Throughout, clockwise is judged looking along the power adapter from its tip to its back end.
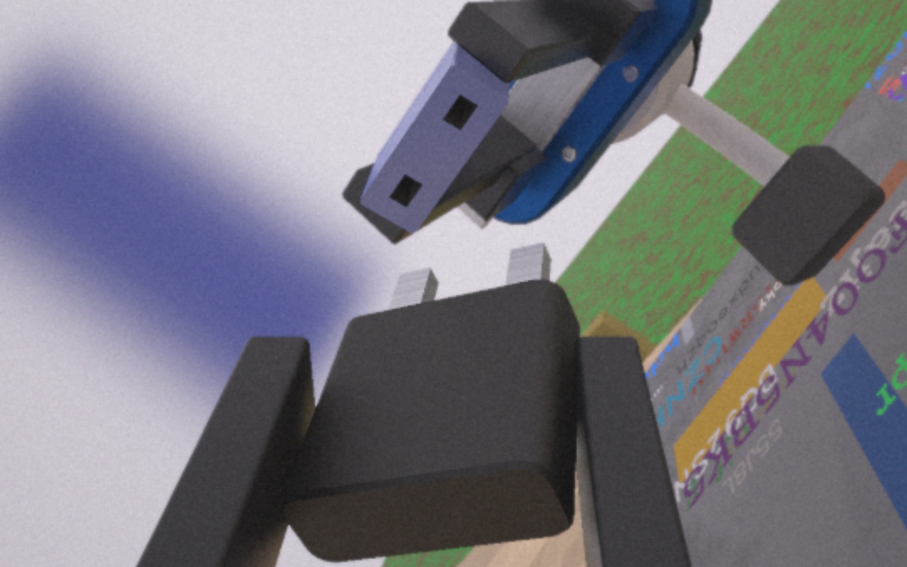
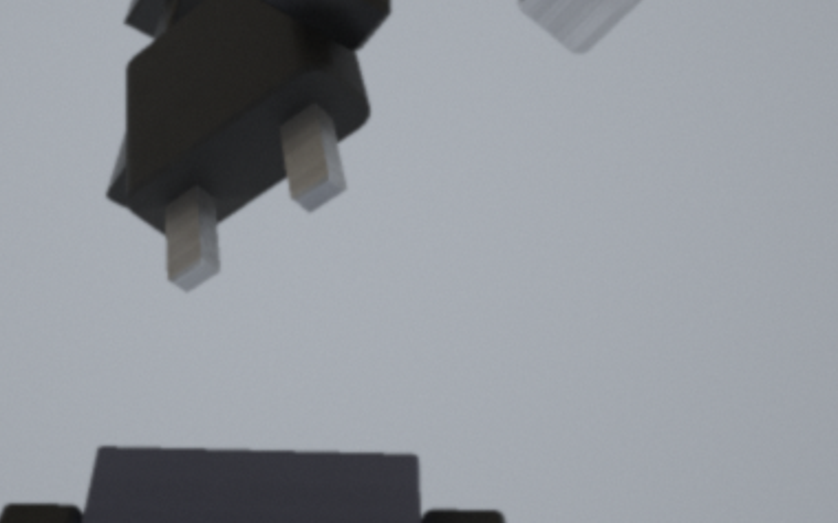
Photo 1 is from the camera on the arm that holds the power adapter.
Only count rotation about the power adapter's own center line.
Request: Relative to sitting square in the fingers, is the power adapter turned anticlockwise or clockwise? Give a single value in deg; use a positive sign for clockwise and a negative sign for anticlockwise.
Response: 20

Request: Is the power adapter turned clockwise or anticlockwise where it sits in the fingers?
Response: Clockwise

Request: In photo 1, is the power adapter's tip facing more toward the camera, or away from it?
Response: Away
